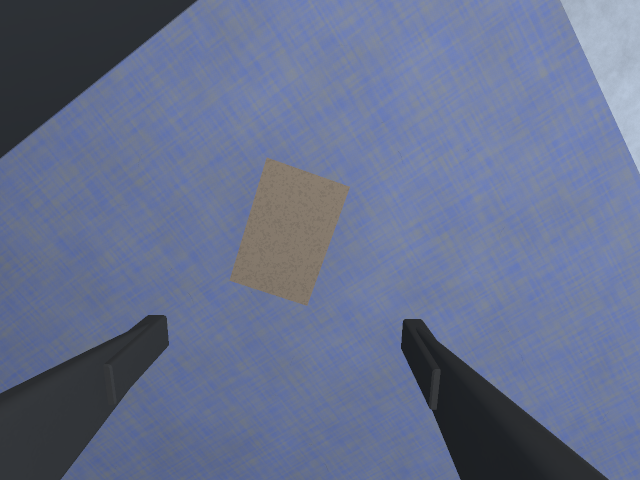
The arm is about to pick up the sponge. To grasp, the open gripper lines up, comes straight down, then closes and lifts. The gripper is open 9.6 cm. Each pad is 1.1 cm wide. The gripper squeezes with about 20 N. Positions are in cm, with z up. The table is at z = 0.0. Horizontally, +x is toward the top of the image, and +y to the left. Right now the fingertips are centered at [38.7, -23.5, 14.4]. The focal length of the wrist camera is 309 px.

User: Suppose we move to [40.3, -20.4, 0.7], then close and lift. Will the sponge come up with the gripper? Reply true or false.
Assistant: false

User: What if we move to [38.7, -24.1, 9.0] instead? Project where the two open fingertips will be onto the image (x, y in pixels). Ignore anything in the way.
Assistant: [223, 285] and [388, 288]

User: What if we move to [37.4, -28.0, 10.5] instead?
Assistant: [287, 317] and [464, 320]

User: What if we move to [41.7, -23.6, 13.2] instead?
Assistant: [177, 254] and [400, 257]

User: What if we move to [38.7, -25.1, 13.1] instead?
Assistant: [218, 316] and [429, 319]
